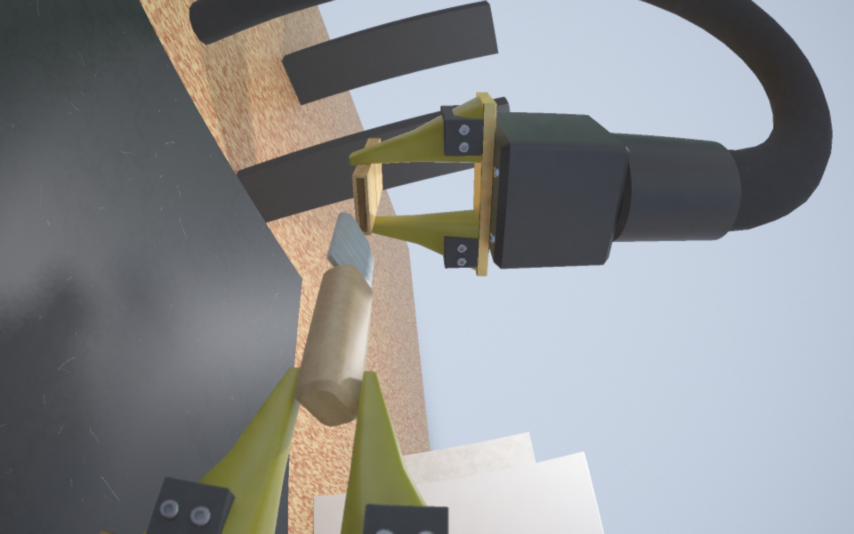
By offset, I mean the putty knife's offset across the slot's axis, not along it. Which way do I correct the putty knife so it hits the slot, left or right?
left

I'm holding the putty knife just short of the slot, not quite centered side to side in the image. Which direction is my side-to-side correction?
Leftward.

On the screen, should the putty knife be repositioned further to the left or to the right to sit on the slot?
It should be repositioned further to the left.

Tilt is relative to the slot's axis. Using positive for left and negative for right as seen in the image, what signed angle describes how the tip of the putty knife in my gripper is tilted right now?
3°

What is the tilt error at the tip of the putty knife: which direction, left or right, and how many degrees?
Left, 3°

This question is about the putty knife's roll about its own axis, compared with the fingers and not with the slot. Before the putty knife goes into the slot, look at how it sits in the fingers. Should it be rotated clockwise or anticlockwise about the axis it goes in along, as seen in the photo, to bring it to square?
It should be rotated clockwise.

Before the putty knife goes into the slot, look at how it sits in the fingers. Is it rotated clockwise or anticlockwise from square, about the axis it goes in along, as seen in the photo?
It's rotated anticlockwise from square.

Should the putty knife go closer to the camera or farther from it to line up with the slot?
Closer

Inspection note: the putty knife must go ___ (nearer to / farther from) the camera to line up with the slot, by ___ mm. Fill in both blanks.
Nearer to, 3.6 mm

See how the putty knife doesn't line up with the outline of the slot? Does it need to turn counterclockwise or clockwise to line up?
clockwise

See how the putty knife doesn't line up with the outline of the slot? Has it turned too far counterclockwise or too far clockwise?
counterclockwise

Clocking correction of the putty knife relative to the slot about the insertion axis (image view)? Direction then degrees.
CW 26 deg
